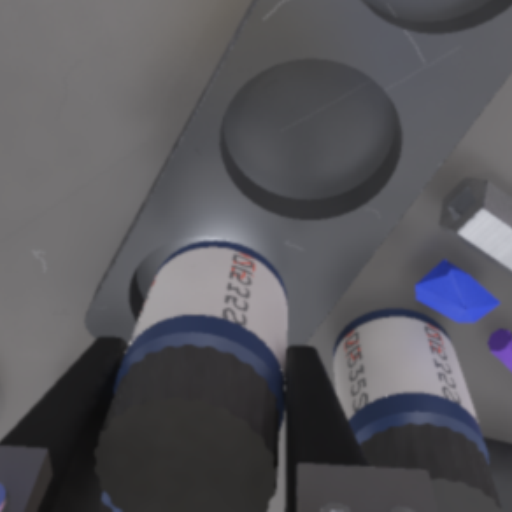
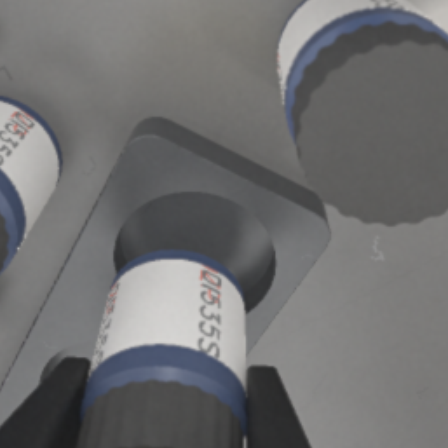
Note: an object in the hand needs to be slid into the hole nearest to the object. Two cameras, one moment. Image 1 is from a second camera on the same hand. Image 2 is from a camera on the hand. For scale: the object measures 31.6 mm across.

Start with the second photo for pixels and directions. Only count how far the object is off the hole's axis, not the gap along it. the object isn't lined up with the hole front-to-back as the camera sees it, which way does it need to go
forward, toward the camera
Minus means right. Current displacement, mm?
2.8 mm
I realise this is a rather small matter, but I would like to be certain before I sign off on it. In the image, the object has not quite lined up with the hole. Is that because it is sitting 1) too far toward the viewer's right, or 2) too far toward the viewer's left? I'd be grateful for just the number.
2
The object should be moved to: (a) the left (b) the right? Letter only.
b
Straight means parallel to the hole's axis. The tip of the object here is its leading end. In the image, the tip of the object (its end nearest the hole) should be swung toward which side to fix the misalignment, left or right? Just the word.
right
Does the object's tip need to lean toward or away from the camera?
It needs to lean away from the camera.
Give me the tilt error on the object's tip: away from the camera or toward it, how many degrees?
Toward the camera, 5°
